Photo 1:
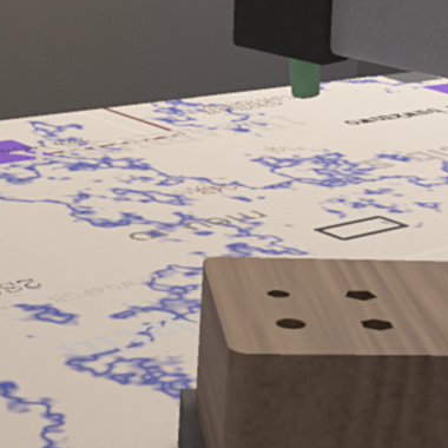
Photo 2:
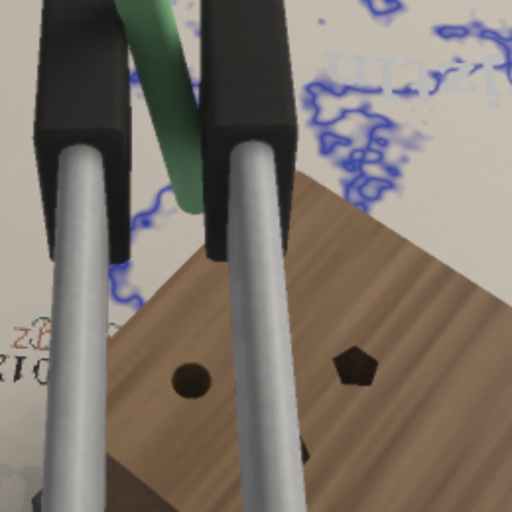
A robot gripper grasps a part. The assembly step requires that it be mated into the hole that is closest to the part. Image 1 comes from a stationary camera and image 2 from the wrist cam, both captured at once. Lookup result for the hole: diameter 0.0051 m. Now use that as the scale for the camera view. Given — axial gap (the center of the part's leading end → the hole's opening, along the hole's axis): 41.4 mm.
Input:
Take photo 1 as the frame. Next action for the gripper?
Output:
Swing the part's upper end 7.6° to the right and 9.3° away from the viewer, pivoting on its tip. Shift the part 0.9 mm away from the viewer. Then push it straight in.
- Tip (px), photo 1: [305, 93]
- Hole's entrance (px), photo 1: [290, 323]
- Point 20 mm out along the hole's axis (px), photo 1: [298, 214]
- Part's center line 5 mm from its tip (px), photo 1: [304, 65]
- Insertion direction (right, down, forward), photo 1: [-0.08, 0.96, 0.28]
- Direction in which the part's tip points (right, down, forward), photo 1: [0.05, 0.90, 0.44]
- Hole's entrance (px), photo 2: [190, 380]
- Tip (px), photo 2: [198, 195]
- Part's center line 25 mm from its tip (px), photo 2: [153, 40]
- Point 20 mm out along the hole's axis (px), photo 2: [197, 299]
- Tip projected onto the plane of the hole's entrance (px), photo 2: [184, 383]
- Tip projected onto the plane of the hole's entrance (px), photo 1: [289, 325]

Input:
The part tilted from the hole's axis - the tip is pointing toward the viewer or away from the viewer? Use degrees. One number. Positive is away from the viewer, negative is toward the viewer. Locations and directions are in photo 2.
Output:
1.1
